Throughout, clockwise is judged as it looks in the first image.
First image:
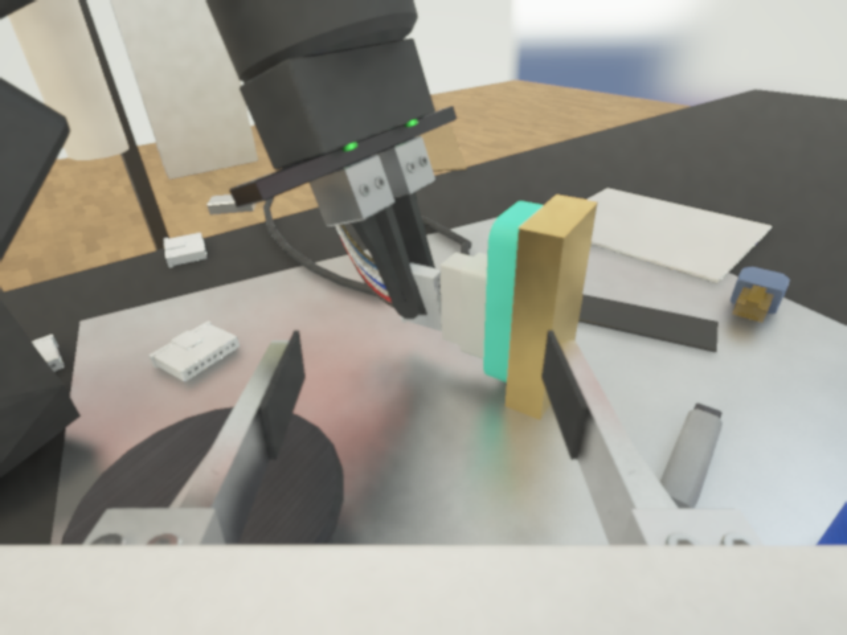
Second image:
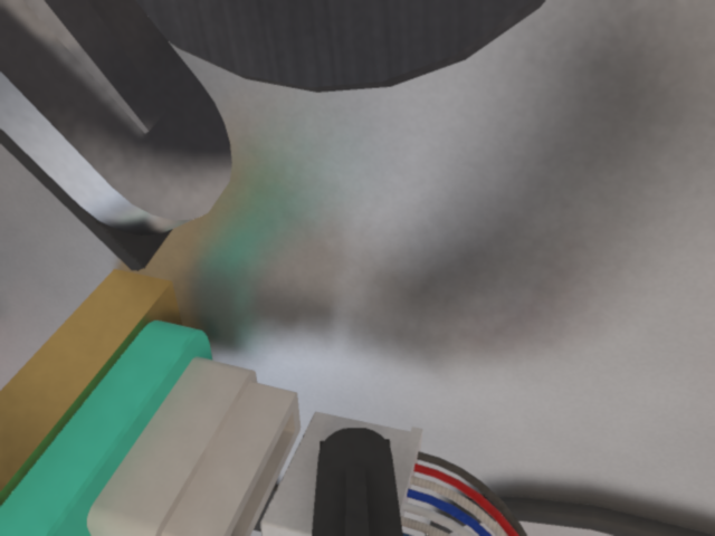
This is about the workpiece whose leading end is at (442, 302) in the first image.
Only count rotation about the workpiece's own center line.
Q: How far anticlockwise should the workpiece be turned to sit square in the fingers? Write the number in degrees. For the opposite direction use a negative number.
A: -9
